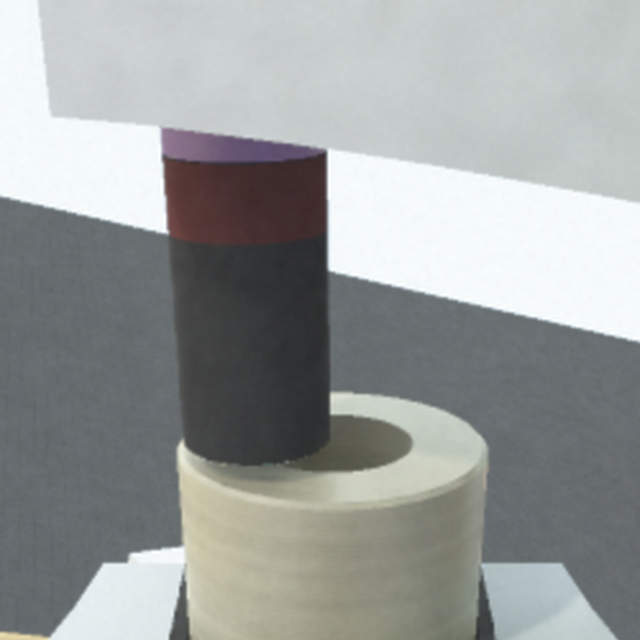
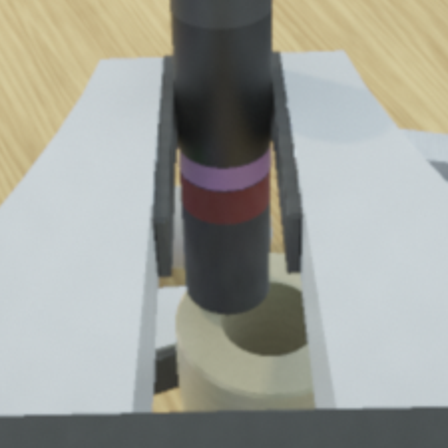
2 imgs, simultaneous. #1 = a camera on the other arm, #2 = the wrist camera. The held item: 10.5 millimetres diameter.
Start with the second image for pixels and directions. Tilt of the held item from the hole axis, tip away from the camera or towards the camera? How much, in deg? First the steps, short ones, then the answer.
If it were straight, the held item would be seen about 44° from end-on
It's seen about 45° from end-on
Its tail end leans 45 - 44 = 1° away from the camera, so its tip points towards the camera
Answer: Towards, 1°

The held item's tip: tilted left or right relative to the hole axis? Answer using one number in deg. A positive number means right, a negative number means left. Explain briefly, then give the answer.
Tip at (227, 285)
30 mm back along its center line: (222, 82)
If it were straight, that would be at (220, 84)
The difference has a component of 2.5 px right
At about 9.39 px/mm, that's 2.5 / 9.39 = 0.3 mm
Its tail end leans asin(0.3 / 30) = 1° that way, so its tip points left
Answer: -1

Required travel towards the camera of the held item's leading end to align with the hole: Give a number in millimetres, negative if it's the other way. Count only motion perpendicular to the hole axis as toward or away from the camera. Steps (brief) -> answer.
The second image: tip at (227, 285), hole at (269, 317)
The first image: tip at (257, 442), hole at (332, 441)
Let g be the gap along the axis, d the offset away from the second image's camera, and s the offset to the right in the second image
s ≈ -5.0 mm
In the second image it looks 3.7 mm out along the axis: 0.67 g + 0.74 d + 0.02 s = 3.7
In the first image it looks -5.4 mm across the axis (right is positive): -0.95 d + 0.32 s = -5.4
Solving: g = 1.3 mm, d = 4.0 mm
Answer: 4.0

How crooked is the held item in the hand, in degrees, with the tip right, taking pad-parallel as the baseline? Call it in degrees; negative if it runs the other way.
-1

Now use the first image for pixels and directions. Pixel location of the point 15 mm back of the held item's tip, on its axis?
(247, 223)

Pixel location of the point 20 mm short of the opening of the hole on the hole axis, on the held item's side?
(332, 155)

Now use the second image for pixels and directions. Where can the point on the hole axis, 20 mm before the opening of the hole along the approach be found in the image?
(269, 190)

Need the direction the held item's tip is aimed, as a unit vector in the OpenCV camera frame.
[0.04, 0.84, 0.54]

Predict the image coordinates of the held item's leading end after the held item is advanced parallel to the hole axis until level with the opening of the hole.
(227, 293)

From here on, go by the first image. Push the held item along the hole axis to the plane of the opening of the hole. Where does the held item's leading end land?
(257, 459)
